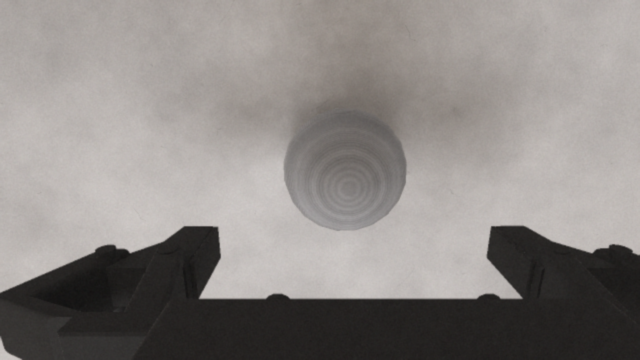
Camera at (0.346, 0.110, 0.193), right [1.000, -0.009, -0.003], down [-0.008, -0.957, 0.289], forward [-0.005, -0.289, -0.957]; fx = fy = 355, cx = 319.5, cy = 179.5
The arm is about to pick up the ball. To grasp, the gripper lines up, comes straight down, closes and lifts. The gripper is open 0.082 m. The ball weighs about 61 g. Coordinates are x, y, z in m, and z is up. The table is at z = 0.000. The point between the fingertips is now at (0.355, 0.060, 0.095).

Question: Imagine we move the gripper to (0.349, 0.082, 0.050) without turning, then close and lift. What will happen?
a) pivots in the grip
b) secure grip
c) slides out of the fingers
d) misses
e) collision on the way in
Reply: c

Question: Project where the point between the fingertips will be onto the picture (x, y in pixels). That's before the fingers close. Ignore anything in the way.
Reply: (331, 145)

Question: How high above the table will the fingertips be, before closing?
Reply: 0.050 m

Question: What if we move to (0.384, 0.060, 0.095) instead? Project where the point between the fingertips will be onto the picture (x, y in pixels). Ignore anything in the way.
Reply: (448, 241)

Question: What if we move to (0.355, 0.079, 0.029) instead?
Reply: (342, 142)

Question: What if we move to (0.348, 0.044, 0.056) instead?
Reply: (327, 234)

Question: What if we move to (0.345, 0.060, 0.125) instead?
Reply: (321, 303)
